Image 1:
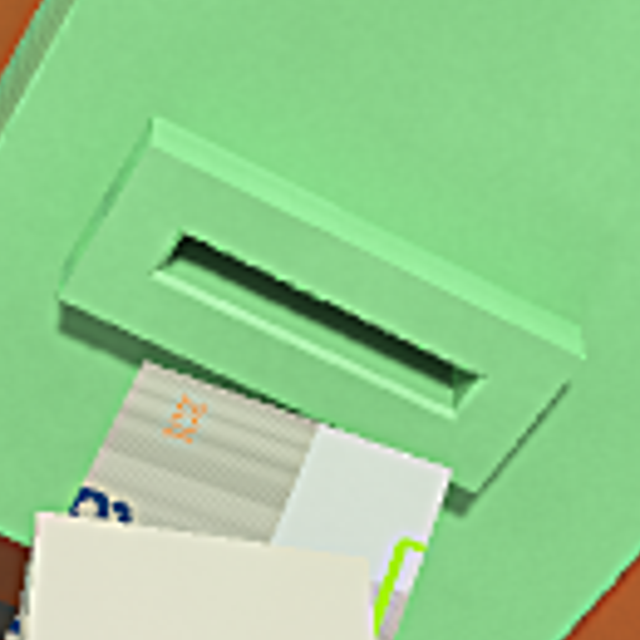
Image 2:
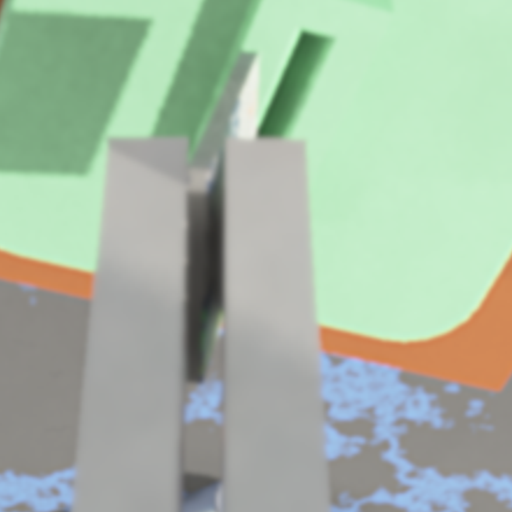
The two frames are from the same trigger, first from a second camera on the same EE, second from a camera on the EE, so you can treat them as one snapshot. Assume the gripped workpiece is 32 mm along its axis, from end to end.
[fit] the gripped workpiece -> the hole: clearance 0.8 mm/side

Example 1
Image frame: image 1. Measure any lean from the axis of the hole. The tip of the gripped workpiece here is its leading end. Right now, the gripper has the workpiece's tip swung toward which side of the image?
Right

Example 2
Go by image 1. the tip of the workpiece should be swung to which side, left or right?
left

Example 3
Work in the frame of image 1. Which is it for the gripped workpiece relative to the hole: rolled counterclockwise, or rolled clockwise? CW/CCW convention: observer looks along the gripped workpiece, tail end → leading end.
counterclockwise

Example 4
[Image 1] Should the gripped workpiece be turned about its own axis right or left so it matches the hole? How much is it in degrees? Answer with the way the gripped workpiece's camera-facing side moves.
18° right

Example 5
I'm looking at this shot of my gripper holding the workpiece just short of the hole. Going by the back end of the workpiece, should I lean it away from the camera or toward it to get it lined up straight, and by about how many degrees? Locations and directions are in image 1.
Toward the camera, 8°

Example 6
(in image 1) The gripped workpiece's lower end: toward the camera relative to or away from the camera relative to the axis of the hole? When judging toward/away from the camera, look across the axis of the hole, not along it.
away

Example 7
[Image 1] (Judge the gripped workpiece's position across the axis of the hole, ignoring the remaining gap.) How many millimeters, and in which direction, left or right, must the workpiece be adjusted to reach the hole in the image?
1.9 mm, right

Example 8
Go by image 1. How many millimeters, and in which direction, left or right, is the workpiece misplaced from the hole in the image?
1.9 mm, left
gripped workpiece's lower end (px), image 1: (295, 422)
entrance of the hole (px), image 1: (322, 328)
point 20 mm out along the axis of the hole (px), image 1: (321, 496)
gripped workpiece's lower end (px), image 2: (246, 146)
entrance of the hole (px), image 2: (278, 118)
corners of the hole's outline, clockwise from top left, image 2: (300, 31), (330, 39), (257, 197), (230, 191)
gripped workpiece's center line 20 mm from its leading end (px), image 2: (216, 224)
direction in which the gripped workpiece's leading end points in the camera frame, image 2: [0.17, -0.39, 0.90]
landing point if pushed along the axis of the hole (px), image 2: (244, 111)
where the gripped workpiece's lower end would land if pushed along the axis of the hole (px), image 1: (296, 369)
